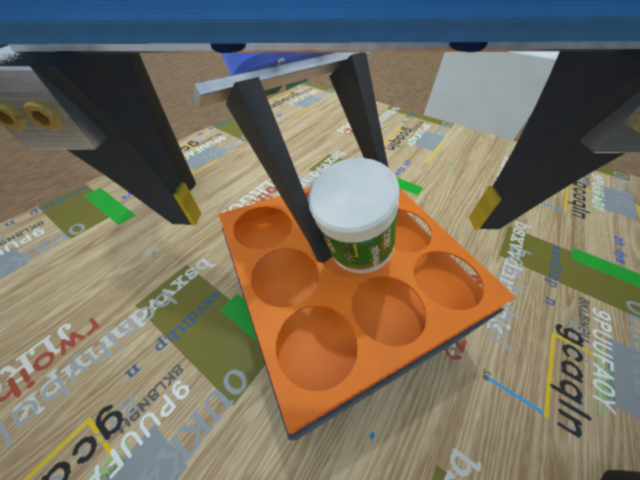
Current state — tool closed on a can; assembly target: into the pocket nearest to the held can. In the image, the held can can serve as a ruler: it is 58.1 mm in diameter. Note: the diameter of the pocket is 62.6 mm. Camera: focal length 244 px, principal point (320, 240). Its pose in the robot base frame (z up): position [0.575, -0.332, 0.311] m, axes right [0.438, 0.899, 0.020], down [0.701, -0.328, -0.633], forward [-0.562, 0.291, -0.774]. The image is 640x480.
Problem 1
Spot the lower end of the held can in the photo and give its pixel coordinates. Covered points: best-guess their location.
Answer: (361, 243)
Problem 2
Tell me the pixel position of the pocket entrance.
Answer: (348, 250)
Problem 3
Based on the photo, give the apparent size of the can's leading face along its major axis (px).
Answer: 60
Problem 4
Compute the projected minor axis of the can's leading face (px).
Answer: 53
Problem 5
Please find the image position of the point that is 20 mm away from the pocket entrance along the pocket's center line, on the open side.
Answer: (350, 237)
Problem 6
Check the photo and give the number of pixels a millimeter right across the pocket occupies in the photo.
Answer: 1.0
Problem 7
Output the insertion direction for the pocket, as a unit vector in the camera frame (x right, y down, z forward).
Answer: [-0.02, 0.63, 0.77]
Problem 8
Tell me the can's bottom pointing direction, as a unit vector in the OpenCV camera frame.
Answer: [0.23, 0.44, 0.87]
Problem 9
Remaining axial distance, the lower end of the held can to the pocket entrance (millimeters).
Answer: 20.6 mm
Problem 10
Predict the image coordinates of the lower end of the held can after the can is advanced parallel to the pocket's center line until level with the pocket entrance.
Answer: (358, 256)
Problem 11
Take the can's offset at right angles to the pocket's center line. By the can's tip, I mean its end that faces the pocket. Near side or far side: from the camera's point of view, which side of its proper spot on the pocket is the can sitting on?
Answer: Near side
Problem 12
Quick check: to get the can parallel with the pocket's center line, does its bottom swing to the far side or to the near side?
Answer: near side
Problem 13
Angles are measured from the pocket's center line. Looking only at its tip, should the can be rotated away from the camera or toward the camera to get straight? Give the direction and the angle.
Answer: Toward the camera, 15.7°
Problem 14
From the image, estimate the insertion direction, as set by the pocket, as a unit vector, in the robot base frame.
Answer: [0.00, 0.00, -1.00]
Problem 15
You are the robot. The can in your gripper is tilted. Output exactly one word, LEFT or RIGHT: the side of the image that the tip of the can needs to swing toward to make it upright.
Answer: LEFT
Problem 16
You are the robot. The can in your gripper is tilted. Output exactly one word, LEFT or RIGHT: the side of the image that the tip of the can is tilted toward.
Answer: RIGHT
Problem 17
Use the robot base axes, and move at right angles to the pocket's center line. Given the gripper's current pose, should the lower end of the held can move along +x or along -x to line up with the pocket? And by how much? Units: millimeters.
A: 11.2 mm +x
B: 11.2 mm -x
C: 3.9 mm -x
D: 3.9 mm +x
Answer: B
